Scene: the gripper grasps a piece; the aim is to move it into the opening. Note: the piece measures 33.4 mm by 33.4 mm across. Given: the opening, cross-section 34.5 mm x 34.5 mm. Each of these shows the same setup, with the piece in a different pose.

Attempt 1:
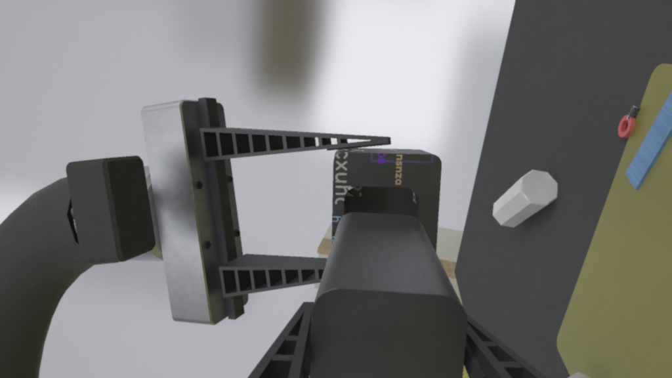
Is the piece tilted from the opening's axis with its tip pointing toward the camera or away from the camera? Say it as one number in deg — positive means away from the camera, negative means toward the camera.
1.3
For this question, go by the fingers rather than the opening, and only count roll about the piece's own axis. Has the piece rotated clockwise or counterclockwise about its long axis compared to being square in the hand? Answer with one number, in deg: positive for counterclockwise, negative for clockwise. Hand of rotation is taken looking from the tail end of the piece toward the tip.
-0.8
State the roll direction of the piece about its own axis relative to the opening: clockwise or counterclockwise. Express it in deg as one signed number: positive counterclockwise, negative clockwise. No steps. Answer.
-1.1
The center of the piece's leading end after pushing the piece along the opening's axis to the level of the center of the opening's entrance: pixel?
(373, 235)

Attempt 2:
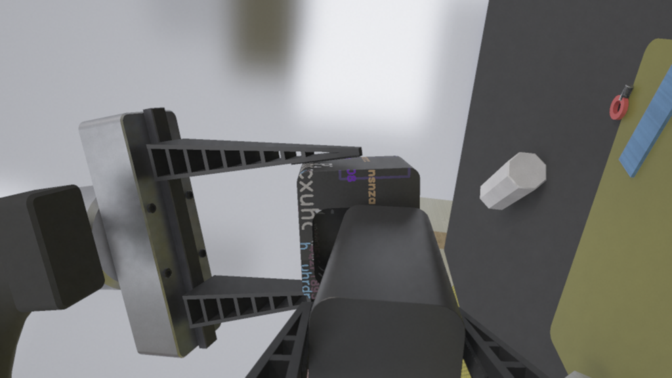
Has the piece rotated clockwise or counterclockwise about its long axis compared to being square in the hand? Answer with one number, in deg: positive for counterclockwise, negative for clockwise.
-0.1
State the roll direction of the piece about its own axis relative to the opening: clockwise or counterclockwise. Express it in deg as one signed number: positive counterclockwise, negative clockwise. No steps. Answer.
-3.3
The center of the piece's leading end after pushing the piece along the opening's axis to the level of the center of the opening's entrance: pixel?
(383, 242)

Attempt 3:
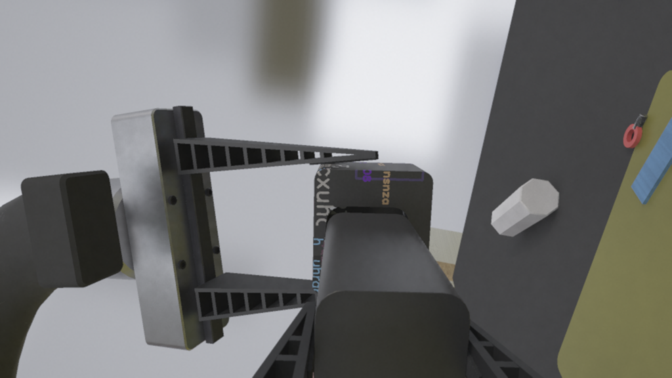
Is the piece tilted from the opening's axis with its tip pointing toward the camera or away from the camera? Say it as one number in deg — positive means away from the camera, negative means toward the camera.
0.0
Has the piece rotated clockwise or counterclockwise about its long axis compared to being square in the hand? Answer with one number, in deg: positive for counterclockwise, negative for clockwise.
0.0
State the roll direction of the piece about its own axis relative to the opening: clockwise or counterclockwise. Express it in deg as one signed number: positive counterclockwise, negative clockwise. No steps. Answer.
0.0
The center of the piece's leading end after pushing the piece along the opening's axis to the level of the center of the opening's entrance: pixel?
(366, 247)

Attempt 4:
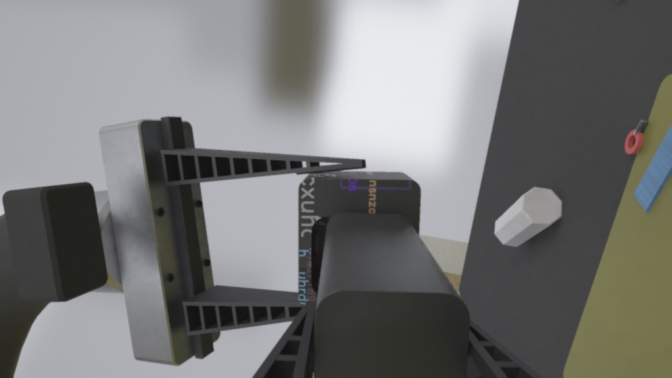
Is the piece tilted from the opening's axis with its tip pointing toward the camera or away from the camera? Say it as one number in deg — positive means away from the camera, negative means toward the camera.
-1.6
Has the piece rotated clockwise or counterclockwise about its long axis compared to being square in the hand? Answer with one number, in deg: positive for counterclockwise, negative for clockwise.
0.0
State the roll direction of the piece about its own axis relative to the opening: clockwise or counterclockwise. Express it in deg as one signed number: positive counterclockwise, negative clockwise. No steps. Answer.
-0.7
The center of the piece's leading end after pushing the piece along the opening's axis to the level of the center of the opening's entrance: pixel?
(367, 251)

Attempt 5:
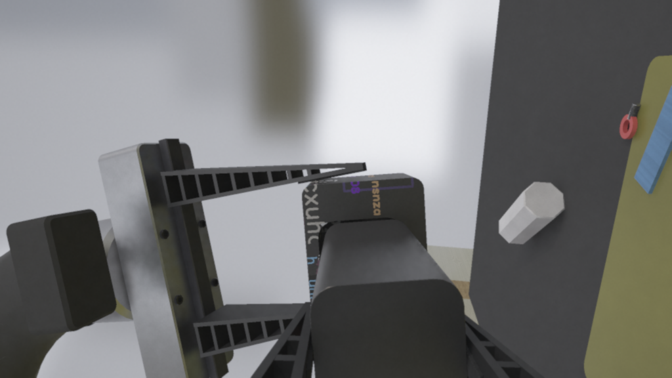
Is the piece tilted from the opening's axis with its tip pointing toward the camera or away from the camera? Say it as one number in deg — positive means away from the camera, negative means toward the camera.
0.0
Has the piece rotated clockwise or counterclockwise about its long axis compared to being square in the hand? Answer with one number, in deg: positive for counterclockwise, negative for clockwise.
5.7
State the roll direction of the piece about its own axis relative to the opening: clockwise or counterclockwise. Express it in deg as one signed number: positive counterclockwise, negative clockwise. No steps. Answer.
0.1
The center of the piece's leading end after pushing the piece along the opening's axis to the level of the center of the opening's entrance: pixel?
(368, 261)

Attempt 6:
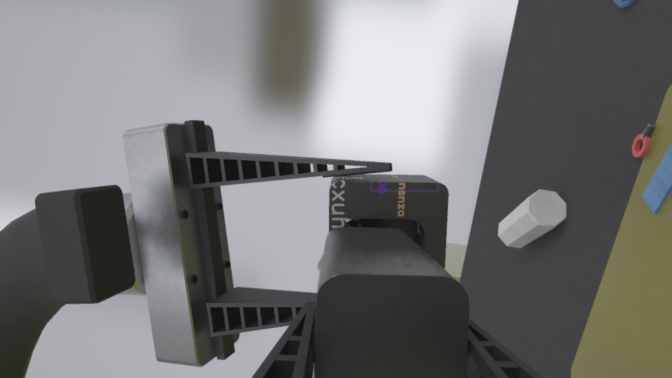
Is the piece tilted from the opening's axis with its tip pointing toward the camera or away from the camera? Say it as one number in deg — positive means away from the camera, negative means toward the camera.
4.7
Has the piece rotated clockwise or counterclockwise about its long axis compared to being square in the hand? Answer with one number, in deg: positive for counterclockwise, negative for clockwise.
0.0
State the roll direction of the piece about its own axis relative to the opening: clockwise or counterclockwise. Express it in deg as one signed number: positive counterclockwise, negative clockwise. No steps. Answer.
-0.6
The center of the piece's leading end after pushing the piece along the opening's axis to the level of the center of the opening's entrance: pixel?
(365, 263)

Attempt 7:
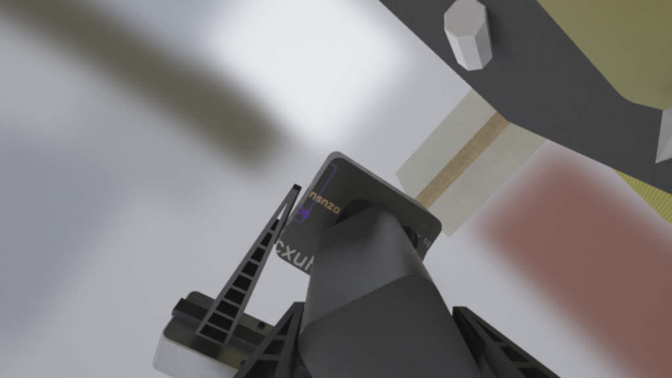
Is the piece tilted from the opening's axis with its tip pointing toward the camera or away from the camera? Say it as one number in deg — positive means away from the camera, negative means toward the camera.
1.0
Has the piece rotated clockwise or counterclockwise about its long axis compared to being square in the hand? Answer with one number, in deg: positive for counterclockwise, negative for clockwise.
29.5
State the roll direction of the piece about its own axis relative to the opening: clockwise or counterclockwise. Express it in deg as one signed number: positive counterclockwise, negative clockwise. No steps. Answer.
-29.2
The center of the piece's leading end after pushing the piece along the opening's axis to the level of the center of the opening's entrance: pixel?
(366, 248)

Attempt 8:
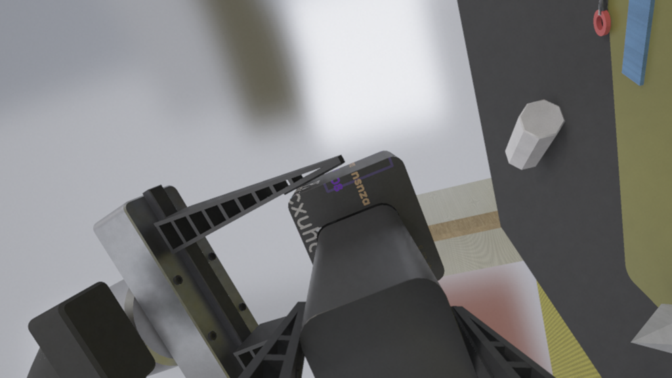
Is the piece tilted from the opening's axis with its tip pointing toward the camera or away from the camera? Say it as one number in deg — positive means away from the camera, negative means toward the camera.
-0.1
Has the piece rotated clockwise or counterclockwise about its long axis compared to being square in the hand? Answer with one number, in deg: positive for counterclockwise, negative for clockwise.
23.7
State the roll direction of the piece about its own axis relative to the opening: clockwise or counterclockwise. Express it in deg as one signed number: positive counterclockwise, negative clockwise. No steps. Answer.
0.0
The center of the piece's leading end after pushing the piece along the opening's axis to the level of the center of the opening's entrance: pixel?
(367, 252)
